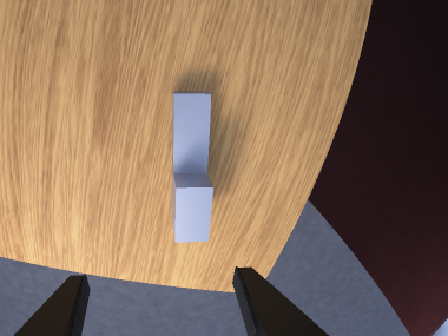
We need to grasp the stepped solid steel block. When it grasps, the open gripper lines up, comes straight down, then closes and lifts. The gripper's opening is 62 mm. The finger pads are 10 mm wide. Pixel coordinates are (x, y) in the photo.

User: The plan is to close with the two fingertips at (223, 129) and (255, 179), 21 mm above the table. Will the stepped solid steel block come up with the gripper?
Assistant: No
